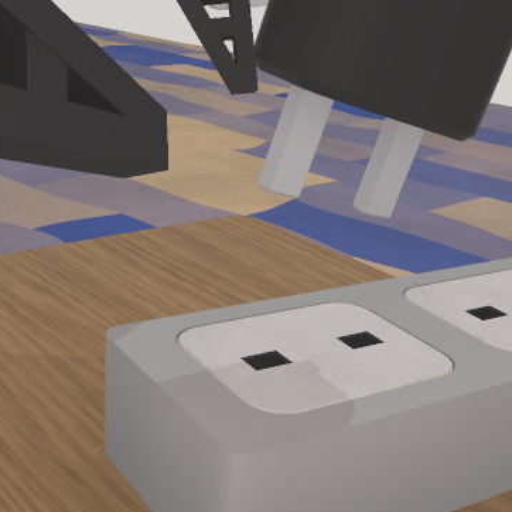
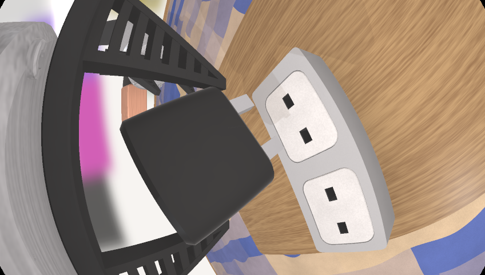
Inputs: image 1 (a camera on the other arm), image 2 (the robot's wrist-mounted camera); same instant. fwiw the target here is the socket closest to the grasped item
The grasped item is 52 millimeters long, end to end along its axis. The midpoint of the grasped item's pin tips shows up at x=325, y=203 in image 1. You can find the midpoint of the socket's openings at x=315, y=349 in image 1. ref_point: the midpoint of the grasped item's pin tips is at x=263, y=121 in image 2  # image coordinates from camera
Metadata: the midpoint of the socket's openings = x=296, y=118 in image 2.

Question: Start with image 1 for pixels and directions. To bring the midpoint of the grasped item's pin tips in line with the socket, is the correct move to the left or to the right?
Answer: right

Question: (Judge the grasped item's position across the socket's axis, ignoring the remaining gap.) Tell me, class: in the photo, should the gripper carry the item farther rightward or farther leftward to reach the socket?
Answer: It should carry it farther rightward.

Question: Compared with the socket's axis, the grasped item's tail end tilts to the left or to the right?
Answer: right

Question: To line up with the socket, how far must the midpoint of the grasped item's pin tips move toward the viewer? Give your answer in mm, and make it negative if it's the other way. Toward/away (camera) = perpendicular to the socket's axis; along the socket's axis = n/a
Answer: 1.9

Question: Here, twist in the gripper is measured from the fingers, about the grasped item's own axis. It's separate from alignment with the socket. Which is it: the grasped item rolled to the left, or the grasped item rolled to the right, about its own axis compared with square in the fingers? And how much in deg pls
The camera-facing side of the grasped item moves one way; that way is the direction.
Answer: right, 25 degrees

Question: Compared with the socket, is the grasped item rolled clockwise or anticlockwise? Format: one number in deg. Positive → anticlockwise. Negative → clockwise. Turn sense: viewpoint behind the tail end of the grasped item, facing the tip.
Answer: -1

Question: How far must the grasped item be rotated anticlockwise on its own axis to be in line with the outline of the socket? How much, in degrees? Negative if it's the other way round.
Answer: 1

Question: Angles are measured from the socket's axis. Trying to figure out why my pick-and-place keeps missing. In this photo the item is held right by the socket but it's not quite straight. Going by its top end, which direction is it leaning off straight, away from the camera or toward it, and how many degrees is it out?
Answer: Away from the camera, 7°

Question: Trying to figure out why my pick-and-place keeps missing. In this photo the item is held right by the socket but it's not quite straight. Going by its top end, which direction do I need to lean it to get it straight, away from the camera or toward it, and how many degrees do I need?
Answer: Toward the camera, 7°
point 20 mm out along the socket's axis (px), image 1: x=327, y=249
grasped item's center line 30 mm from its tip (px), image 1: x=389, y=33
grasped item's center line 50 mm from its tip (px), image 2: x=154, y=185
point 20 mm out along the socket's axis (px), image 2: x=272, y=121
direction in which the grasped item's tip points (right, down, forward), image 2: [0.70, -0.42, 0.57]
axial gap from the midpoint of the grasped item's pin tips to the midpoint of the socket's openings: 27.8 mm
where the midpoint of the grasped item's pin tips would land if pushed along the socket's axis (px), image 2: x=299, y=116
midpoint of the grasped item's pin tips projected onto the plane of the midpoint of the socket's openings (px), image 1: x=309, y=344

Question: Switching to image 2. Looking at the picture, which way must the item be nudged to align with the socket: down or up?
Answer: Down
